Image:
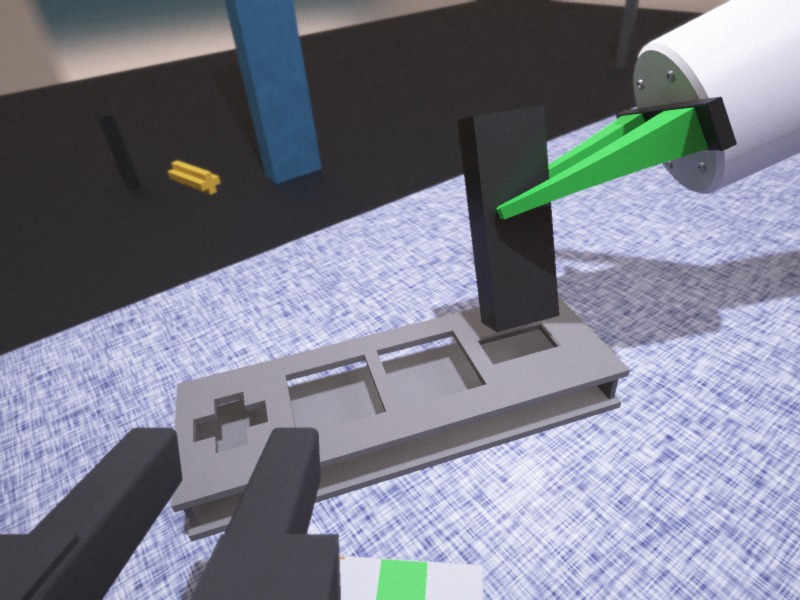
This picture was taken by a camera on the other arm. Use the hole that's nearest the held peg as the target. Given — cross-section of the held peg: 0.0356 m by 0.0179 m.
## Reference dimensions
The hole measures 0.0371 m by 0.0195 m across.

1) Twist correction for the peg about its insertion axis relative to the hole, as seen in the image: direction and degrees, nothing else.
clockwise 2°
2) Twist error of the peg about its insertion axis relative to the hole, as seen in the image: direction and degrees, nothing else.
counterclockwise 2°
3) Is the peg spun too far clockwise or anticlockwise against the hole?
anticlockwise
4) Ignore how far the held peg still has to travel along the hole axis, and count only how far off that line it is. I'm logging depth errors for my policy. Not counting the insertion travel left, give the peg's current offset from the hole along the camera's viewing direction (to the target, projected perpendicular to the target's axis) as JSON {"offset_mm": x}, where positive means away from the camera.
{"offset_mm": 3.9}
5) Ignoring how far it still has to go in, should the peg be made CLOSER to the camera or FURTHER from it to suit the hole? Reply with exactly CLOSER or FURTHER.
CLOSER
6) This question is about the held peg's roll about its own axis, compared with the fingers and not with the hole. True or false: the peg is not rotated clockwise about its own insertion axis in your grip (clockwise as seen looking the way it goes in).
True
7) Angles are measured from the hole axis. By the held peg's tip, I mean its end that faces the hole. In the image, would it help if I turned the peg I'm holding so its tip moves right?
No
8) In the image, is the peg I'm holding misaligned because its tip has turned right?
Yes
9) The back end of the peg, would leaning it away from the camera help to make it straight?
No
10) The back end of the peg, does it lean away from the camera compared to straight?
Yes
